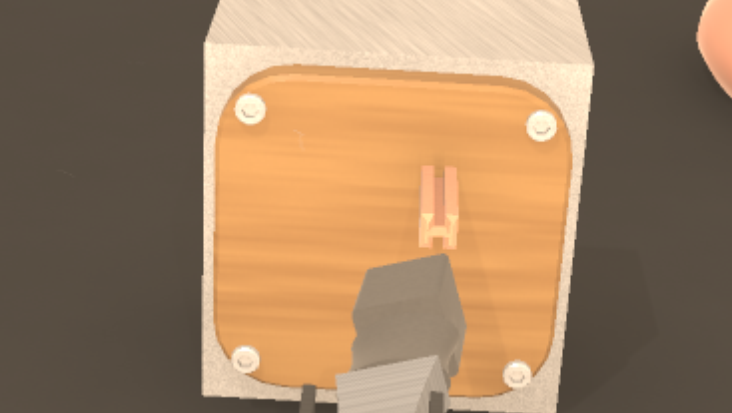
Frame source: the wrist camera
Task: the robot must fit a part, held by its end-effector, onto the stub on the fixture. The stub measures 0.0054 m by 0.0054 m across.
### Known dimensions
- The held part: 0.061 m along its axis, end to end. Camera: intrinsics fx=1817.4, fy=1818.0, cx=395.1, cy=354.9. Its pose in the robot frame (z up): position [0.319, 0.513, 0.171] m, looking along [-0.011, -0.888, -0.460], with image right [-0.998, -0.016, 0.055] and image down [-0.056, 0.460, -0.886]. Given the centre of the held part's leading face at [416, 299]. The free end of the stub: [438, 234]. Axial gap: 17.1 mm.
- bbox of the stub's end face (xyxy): [424, 224, 452, 245]
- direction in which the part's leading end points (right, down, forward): [0.11, -0.40, 0.91]
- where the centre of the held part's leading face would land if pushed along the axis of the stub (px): [417, 248]
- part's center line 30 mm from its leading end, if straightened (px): [415, 405]
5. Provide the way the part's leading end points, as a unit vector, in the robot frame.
[-0.09, -0.99, -0.06]
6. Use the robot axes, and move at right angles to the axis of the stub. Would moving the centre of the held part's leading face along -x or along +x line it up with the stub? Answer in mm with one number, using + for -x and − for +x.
3
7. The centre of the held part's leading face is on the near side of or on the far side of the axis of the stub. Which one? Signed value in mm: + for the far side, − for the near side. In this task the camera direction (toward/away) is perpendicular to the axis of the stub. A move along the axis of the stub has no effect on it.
2
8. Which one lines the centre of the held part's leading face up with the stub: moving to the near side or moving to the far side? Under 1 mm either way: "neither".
near side
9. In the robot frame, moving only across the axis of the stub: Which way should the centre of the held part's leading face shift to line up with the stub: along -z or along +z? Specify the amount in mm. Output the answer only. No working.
+z, 2 mm
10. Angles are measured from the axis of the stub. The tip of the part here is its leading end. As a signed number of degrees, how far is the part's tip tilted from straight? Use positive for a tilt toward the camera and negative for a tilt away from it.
-4°
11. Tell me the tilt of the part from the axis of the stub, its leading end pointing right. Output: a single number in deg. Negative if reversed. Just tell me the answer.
5
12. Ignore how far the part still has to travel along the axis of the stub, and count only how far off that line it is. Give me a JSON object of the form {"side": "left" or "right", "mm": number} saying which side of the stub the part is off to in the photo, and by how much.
{"side": "left", "mm": 3}
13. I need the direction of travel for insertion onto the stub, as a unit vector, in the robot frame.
[0.00, -1.00, 0.00]
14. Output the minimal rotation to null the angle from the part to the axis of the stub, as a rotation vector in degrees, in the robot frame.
[-3, 0, 5]
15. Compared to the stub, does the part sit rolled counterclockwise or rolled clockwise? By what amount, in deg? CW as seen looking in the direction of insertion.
counterclockwise, 18 deg
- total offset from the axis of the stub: 4 mm
